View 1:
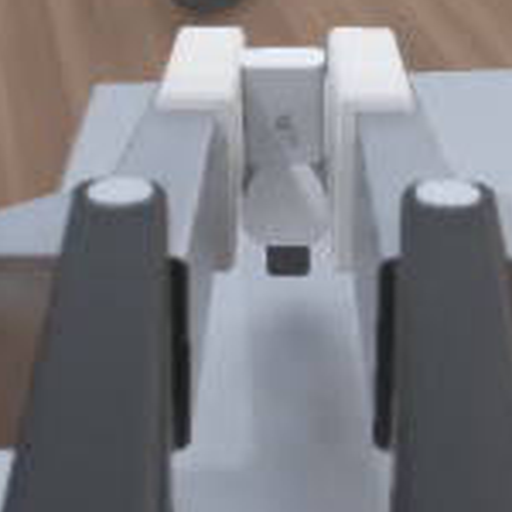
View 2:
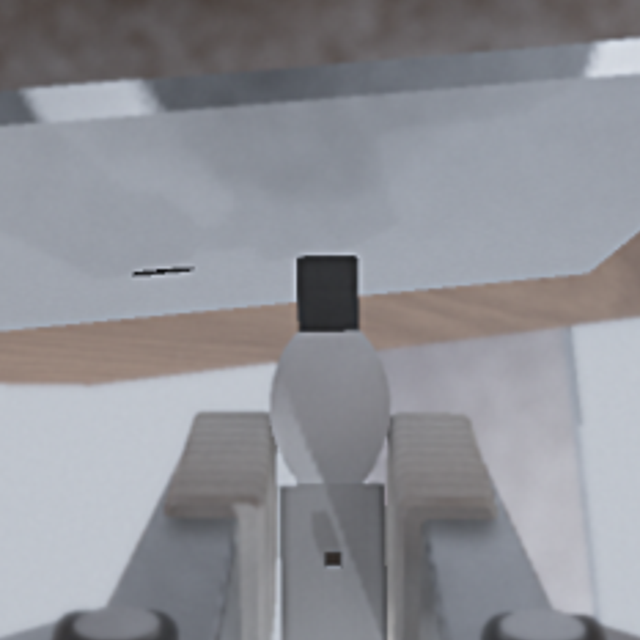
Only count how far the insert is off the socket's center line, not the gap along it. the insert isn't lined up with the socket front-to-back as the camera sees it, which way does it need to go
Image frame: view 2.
back, away from the camera
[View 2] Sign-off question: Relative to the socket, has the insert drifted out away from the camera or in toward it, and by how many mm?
In toward the camera, 17.3 mm
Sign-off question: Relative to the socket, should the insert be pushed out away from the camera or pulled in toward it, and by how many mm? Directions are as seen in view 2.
Out away from the camera, 17.3 mm
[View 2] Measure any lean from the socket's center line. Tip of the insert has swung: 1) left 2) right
2
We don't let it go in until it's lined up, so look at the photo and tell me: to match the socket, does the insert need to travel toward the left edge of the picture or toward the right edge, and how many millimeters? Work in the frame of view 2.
Toward the left edge, 14.8 mm
